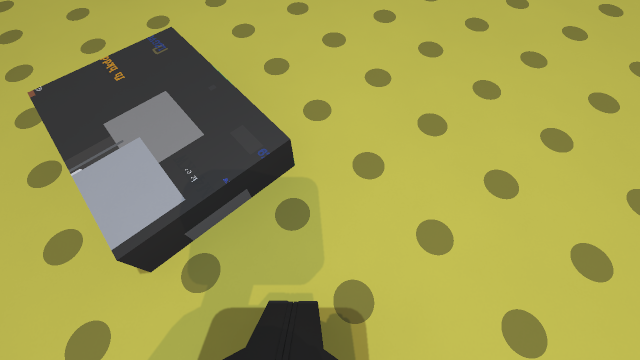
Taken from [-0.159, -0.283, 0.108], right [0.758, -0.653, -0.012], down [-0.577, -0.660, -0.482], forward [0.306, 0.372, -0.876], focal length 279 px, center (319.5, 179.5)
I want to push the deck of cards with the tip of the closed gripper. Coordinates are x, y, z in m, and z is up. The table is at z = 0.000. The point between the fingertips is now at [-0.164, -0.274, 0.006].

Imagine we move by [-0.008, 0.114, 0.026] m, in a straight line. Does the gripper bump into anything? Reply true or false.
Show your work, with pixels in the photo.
Path of the gripper's tip: [293, 322] to [90, 85]
Height above the table: 0.006 m to 0.032 m
After 0.042 m, a finger hits the deck of cards at [188, 209].
Answer: true

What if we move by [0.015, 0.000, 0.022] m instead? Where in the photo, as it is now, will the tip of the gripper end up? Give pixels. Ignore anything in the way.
[327, 280]
